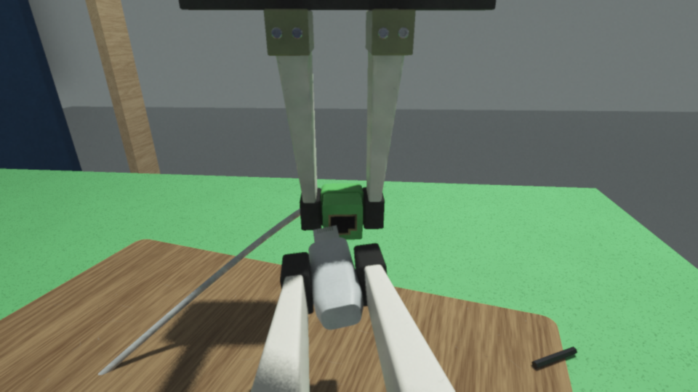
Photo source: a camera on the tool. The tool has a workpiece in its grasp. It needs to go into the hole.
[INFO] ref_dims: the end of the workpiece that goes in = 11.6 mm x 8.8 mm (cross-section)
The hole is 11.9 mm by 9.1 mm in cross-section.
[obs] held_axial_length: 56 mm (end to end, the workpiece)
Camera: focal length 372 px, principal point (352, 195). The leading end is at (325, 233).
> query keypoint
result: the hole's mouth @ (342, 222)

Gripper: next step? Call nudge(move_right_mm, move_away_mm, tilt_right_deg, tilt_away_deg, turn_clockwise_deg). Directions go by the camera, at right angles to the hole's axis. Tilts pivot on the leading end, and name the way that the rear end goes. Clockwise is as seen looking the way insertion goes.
nudge(8.3, -5.1, -7, -6, 8)
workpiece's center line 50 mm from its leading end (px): (339, 305)
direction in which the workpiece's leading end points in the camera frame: [-0.16, -0.44, 0.88]
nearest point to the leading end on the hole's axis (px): (342, 223)
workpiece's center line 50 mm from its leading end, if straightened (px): (321, 294)
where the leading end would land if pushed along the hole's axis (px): (325, 232)
